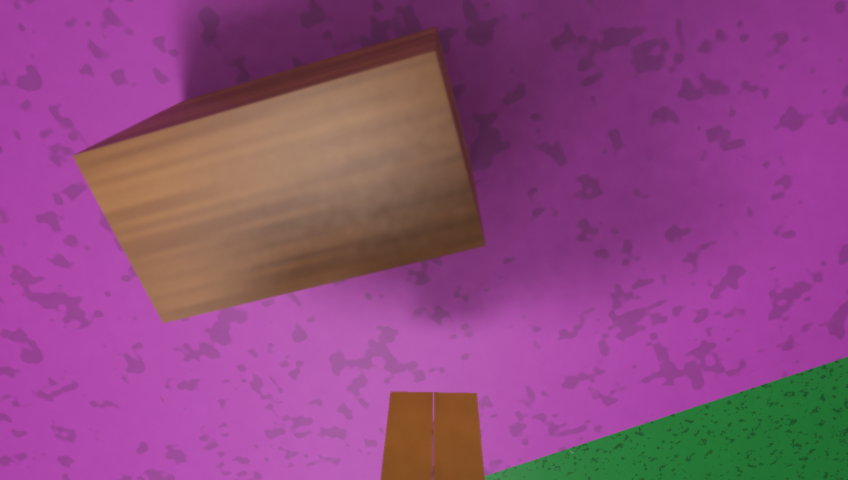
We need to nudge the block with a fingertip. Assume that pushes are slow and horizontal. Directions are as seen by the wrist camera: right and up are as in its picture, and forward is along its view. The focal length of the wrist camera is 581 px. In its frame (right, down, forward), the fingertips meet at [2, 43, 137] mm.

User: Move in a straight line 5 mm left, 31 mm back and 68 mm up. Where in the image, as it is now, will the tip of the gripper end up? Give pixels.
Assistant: [409, 105]

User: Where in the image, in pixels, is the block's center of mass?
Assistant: [311, 162]

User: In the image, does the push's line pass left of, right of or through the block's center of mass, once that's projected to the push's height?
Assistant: Right of it

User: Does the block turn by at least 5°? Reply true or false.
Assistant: true
